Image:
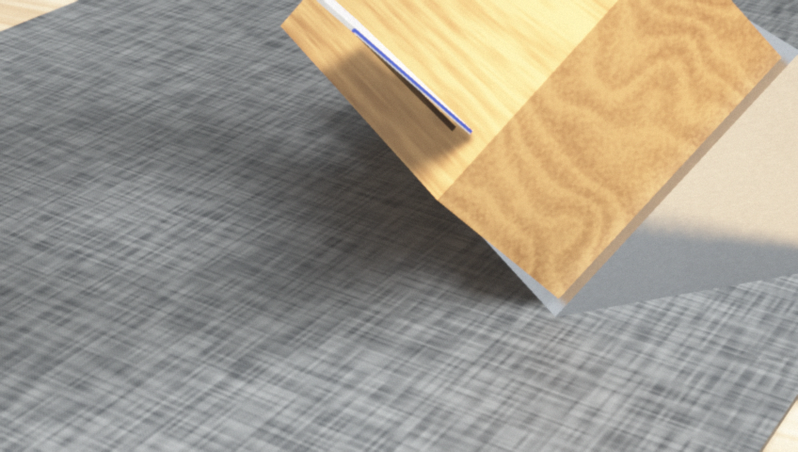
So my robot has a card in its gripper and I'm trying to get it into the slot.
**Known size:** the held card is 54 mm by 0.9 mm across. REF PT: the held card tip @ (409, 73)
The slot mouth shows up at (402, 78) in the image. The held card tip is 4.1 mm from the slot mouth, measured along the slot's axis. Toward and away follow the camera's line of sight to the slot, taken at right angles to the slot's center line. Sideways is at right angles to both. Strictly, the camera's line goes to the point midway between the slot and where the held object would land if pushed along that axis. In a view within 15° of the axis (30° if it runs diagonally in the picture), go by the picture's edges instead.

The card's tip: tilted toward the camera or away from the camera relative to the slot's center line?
away
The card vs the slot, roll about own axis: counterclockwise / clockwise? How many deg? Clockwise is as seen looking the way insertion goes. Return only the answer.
0°
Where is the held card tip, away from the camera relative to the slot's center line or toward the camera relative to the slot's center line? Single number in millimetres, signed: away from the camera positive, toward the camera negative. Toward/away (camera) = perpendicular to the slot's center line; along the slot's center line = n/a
-8
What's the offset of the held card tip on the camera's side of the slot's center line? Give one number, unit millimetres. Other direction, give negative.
8
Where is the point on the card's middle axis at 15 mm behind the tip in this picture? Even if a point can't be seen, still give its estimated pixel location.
(364, 33)
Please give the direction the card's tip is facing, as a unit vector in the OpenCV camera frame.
[0.60, 0.46, 0.65]
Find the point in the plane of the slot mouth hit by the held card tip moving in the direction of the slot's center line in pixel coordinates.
(422, 85)
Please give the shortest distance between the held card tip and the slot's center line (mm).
8 mm
